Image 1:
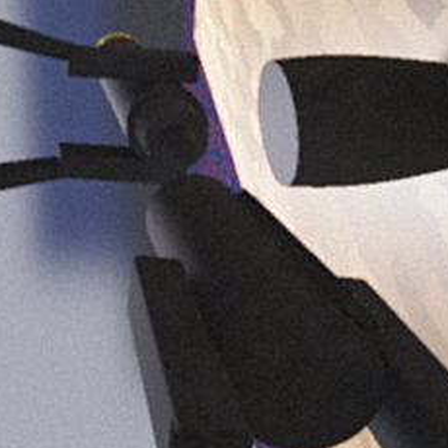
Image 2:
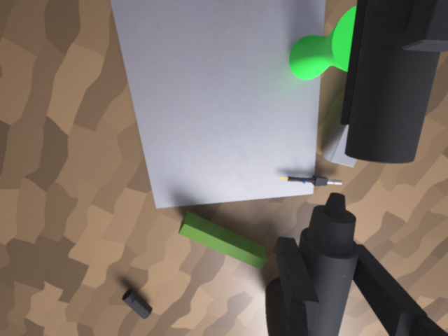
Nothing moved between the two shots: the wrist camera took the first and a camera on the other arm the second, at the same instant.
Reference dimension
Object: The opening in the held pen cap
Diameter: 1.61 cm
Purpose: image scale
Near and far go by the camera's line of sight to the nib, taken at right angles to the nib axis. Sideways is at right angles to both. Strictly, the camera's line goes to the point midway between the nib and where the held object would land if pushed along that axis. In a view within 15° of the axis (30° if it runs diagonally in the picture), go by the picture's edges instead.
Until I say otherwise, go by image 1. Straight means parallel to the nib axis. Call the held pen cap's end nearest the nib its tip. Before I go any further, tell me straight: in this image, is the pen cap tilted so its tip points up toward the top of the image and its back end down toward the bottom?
No
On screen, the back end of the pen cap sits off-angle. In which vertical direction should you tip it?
Down
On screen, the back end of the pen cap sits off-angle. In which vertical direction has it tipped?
Up
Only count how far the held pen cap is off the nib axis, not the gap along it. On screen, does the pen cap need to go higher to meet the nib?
Yes
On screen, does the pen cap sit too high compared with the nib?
No
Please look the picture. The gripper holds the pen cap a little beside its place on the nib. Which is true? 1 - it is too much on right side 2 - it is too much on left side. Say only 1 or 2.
2
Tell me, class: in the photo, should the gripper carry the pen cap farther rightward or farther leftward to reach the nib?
It should carry it farther rightward.
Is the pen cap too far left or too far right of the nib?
left
